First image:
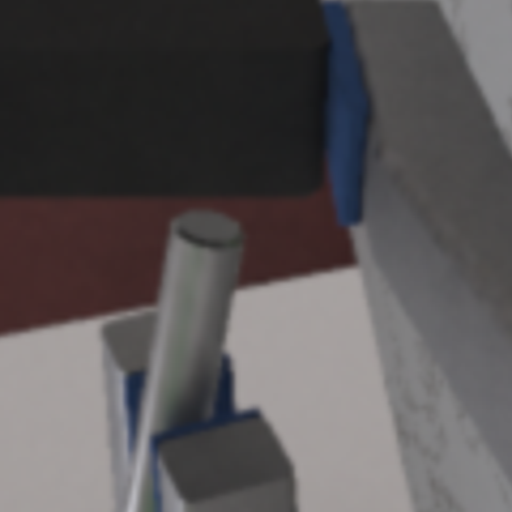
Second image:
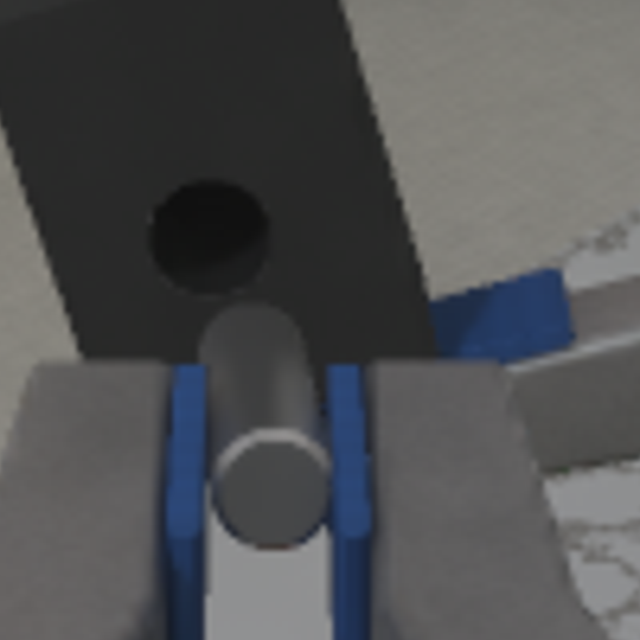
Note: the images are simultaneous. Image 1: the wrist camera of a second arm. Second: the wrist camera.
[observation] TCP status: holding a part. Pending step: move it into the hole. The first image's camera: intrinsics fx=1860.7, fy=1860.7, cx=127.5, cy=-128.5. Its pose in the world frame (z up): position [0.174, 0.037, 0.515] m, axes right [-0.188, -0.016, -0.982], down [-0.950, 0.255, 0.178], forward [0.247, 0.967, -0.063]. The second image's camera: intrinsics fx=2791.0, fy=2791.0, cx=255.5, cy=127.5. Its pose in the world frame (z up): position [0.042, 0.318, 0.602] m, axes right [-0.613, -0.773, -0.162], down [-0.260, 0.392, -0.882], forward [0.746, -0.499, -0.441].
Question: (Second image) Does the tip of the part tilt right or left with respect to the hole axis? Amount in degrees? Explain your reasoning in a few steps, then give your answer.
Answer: Tip at [251, 352]
30 mm back along its center line: [270, 469]
If it were straight, that would be at [256, 545]
The difference has a component of 14.4 px right
At about 16.68 px/mm, that's 14.4 / 16.68 = 0.9 mm
Its back end leans asin(0.9 / 30) = 2° that way, so its tip points left
So: Left, 2°
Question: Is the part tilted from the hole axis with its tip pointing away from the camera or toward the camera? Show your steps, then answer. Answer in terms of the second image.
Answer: If it were straight, the part would be seen about 23° from end-on
It's seen about 14° from end-on
Its back end leans 23 - 14 = 9° toward the camera, so its tip points away from the camera
So: Away
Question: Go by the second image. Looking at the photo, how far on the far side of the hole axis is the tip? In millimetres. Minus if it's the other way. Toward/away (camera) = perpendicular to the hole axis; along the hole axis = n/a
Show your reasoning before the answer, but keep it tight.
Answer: The second image: tip at [251, 352], hole at [210, 240]
The first image: tip at [209, 225], hole at [155, 131]
Let g be the gap along the axis, d the offset away from the second image's camera, and s the offset to the right in the second image
s ≈ 2.9 mm
In the second image it looks 7.9 mm out along the axis: 0.35 g + 0.94 d - 0.02 s = 7.9
In the first image it looks 9.3 mm out along the axis: 0.87 g - 0.15 d + 0.46 s = 9.3
Solving: g = 10.0 mm, d = 4.8 mm
So: 4.8
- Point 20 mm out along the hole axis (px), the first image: [154, 302]
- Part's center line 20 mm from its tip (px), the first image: [178, 397]
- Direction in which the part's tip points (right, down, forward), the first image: [0.15, -0.95, -0.29]
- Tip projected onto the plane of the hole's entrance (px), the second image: [250, 300]
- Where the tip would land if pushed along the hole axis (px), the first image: [210, 138]
